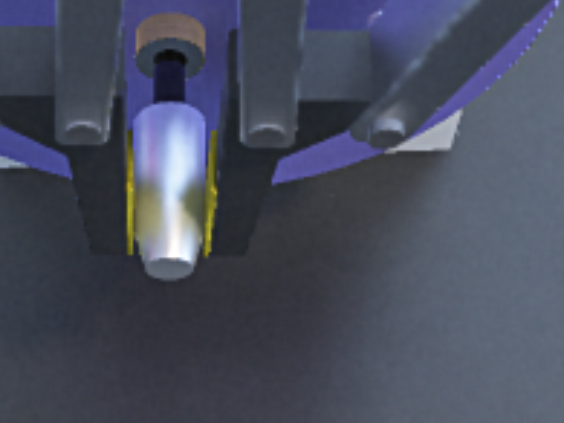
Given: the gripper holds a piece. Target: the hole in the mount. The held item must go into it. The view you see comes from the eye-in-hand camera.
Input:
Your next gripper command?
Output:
Shift the piece 0.8 mm farther from the camera. Then push it straight in.
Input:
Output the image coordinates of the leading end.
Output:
(169, 67)
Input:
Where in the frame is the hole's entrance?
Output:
(170, 60)
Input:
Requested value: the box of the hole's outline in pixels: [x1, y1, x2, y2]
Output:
[152, 49, 187, 71]
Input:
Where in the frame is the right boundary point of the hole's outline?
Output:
(187, 60)
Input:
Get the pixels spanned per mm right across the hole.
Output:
5.9
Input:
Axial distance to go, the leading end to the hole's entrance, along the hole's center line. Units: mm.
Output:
1.9 mm
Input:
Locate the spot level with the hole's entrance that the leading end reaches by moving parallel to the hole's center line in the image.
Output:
(169, 57)
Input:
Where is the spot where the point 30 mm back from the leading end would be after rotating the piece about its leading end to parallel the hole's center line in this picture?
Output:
(167, 229)
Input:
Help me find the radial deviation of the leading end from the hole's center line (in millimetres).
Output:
0.8 mm
